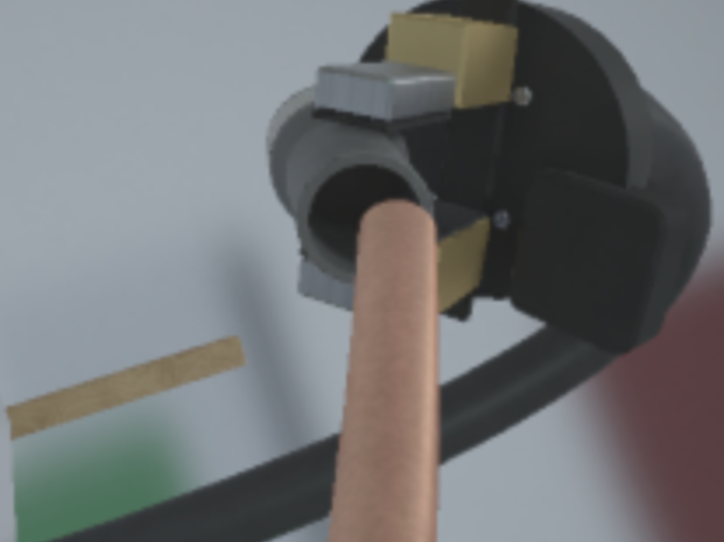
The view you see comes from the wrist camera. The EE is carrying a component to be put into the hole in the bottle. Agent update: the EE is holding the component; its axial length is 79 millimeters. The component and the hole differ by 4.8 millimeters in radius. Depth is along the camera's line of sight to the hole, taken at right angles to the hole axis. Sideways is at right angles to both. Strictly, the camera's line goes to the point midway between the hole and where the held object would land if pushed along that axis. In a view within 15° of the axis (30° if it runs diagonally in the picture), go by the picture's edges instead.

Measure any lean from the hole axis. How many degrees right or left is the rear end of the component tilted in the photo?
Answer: 17° left.
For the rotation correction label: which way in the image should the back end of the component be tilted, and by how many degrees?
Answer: Right, 17°
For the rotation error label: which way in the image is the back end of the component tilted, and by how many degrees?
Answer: Left, 17°
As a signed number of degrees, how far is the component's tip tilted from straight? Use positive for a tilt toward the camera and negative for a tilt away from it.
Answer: +12°
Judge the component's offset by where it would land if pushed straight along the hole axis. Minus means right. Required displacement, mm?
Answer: 3.5 mm
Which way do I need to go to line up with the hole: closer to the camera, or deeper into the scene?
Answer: Deeper into the scene.
